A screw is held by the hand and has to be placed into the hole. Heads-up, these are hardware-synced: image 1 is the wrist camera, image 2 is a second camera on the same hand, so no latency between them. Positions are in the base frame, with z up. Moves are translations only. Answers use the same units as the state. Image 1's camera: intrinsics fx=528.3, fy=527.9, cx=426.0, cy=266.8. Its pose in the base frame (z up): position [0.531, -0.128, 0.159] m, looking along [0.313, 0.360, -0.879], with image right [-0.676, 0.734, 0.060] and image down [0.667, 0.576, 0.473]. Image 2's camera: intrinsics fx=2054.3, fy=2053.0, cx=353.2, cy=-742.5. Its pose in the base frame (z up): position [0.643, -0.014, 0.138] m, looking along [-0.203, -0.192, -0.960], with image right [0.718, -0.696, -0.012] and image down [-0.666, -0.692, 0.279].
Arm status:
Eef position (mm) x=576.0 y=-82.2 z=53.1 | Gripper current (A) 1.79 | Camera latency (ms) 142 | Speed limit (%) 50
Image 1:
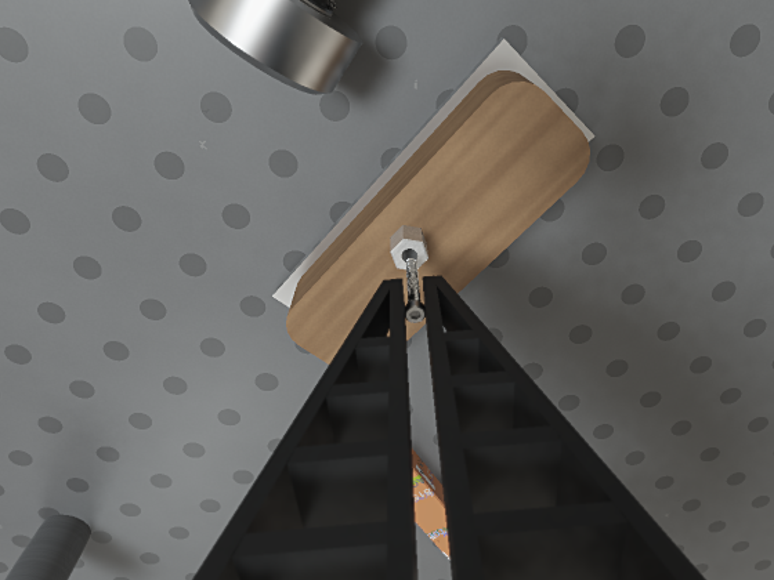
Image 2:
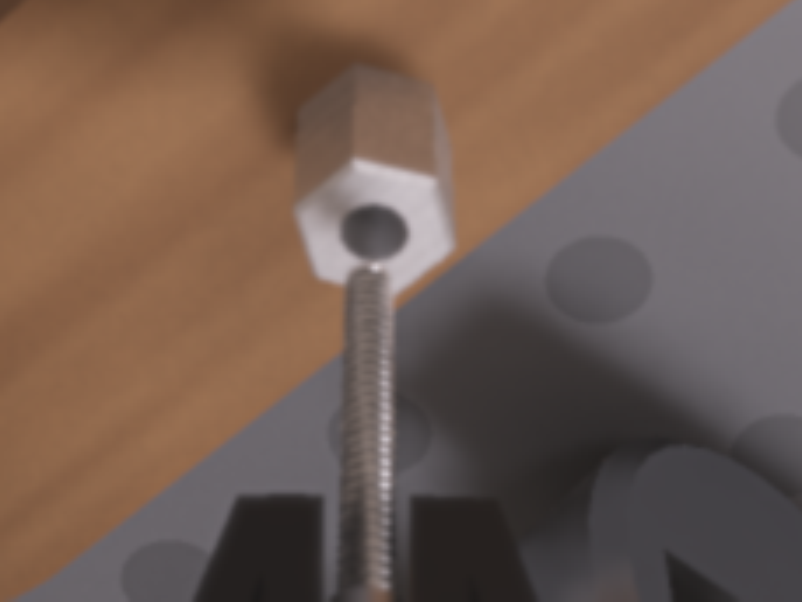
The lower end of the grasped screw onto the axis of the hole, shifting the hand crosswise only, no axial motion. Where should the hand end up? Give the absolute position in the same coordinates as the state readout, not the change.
x=576.2 y=-82.4 z=53.1
